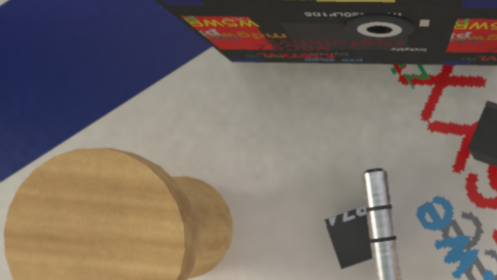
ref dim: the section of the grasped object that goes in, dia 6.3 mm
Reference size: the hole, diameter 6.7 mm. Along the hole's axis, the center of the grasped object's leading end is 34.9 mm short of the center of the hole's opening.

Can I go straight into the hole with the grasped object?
No. Swing the grasped object's back end 9° to the left and 4° further from the camera, pivoting on its tip. Move the grasped object 0.7 mm to the right and 4.4 mm further from the camera. Then guide it straight in.
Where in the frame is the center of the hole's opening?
(379, 29)
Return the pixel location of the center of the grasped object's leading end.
(373, 169)
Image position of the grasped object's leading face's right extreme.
(382, 168)
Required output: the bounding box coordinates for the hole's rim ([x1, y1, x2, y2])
[366, 25, 392, 33]
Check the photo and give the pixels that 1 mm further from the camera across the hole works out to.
1.3
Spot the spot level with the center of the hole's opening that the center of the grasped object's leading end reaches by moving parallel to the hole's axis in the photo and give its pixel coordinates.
(376, 23)
